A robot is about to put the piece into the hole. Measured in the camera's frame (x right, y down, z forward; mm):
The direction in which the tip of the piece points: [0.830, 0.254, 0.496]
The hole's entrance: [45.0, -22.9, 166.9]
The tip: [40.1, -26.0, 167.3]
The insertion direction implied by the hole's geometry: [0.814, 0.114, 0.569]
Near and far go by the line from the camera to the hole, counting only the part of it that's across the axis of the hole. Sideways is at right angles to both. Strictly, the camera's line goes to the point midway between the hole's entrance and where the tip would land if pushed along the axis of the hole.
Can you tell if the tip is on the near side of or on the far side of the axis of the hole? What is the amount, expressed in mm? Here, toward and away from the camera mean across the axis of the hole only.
4 mm to the far side
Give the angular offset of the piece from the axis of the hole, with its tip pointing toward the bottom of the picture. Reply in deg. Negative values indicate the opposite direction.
6
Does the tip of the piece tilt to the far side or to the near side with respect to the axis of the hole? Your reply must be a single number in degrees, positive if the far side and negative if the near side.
-6
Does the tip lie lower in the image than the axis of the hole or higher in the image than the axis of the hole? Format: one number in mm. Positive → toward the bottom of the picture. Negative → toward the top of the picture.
-2
